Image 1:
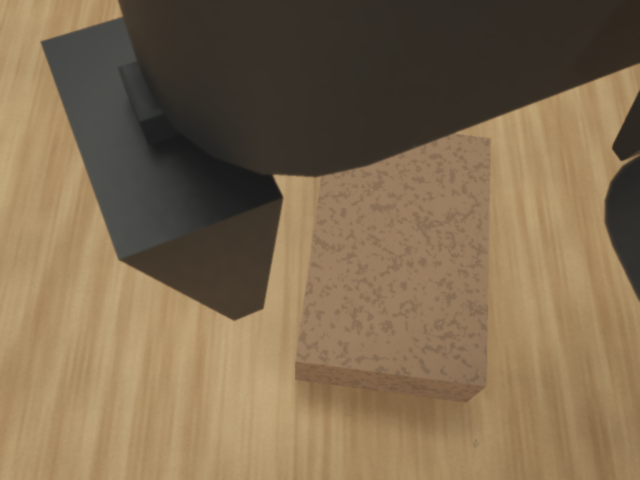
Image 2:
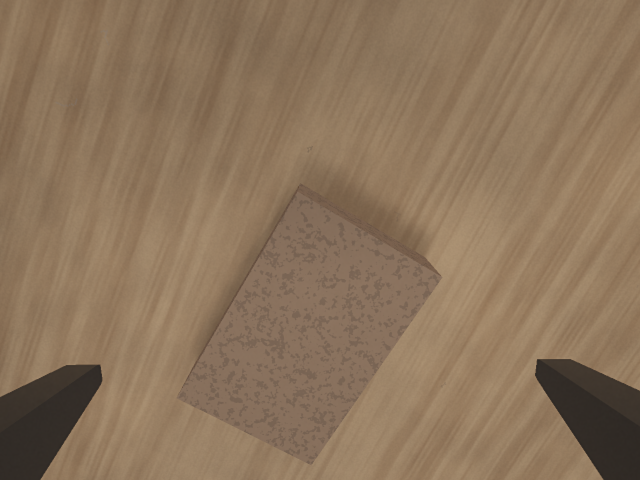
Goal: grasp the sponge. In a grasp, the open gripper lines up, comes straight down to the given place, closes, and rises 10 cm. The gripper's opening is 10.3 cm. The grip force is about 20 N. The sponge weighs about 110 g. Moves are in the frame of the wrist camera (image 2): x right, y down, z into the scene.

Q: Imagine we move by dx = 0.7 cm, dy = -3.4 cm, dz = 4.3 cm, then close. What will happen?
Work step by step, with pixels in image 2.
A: Open fingertips: (187, 230) and (494, 227)
Their height above the table: 2.9 cm
Way in: clear.
Between the pads: nothing. They close 0.3 cm short of it.
Answer: The fingers miss it, and close on air.
